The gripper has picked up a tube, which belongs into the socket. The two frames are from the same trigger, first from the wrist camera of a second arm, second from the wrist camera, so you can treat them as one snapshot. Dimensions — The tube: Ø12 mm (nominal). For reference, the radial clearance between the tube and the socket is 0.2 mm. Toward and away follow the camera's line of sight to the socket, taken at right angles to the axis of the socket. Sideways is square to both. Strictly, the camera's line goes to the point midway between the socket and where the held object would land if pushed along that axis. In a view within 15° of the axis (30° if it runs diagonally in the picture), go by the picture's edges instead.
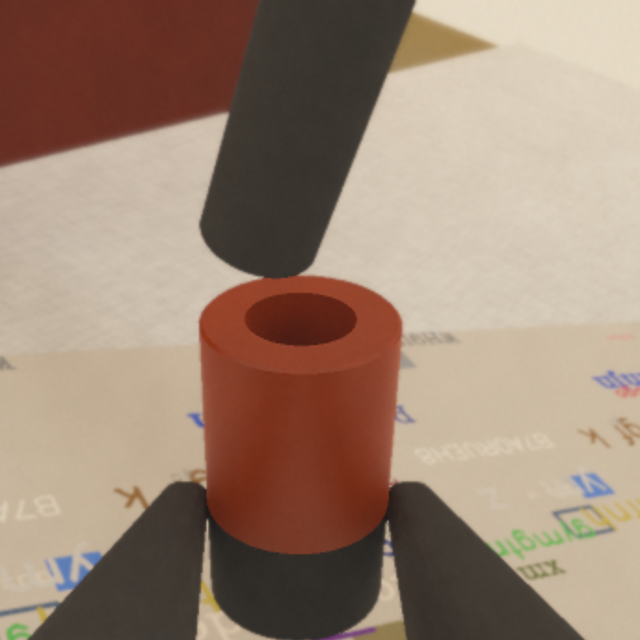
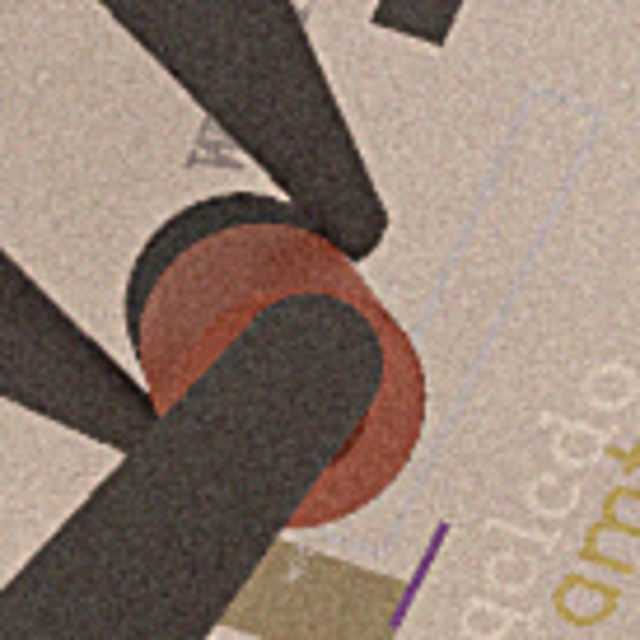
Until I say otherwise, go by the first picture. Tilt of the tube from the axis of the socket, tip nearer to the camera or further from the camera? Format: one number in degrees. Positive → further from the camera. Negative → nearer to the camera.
15
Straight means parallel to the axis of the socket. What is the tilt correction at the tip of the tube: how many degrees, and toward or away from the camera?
15° toward the camera
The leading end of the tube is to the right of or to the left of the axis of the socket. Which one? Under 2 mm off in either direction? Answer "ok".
Left
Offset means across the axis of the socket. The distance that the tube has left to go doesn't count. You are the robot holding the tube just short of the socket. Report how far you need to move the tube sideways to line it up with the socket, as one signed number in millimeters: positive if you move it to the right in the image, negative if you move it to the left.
+4 mm
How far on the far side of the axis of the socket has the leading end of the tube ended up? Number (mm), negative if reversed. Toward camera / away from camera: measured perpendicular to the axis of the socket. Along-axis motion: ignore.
-7
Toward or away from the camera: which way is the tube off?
Toward the camera
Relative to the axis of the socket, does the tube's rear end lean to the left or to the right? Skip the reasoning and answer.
Right
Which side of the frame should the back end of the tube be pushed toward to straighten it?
Left
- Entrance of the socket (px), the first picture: (300, 318)
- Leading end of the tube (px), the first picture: (258, 236)
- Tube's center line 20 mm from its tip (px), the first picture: (320, 51)
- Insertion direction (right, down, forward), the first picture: [0.00, 0.82, 0.58]
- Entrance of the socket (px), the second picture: (297, 410)
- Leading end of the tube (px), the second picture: (310, 363)
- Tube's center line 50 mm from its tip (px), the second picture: (149, 561)
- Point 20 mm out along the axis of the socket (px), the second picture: (337, 481)
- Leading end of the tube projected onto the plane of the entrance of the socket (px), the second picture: (286, 325)
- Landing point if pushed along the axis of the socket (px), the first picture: (259, 347)
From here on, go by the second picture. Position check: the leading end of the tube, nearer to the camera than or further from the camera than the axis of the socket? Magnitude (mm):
Nearer, 7 mm
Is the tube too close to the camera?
Yes.
